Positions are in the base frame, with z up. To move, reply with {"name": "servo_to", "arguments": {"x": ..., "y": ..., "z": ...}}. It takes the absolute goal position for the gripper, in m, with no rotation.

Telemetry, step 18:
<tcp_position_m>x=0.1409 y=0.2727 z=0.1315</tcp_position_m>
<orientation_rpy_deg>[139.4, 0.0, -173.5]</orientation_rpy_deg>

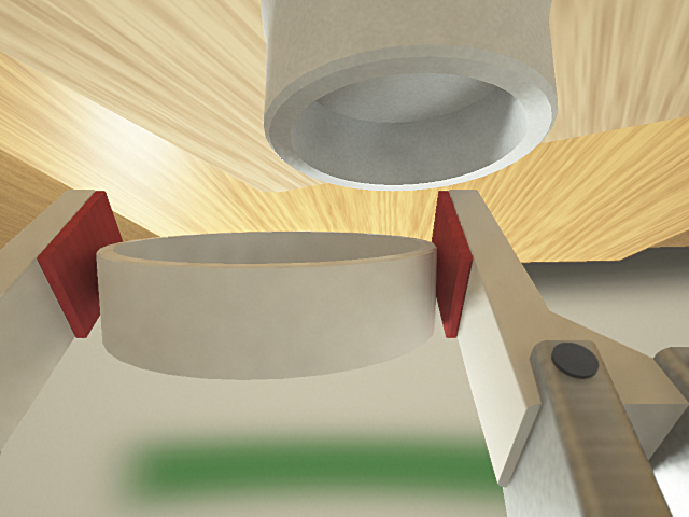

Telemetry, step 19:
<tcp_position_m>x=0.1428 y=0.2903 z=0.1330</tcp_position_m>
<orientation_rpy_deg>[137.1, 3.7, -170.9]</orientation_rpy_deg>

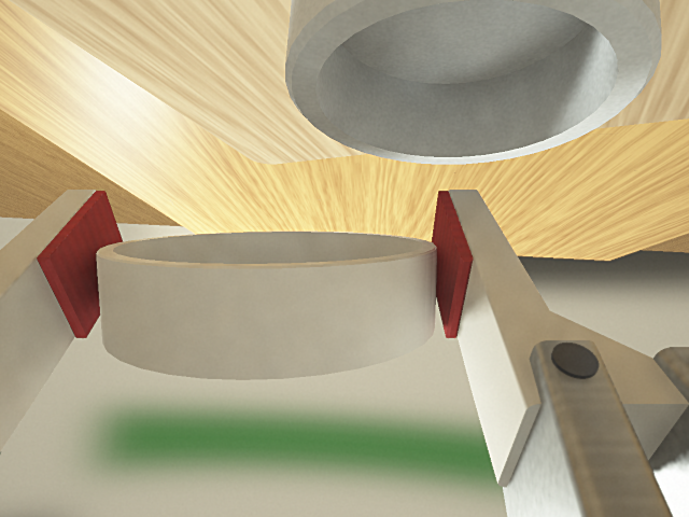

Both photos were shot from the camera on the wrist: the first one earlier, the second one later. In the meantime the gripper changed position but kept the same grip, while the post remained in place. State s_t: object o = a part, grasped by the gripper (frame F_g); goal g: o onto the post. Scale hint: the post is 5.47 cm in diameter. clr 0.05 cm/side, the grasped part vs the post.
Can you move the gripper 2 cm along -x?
{"name": "servo_to", "arguments": {"x": 0.1228, "y": 0.2903, "z": 0.1330}}
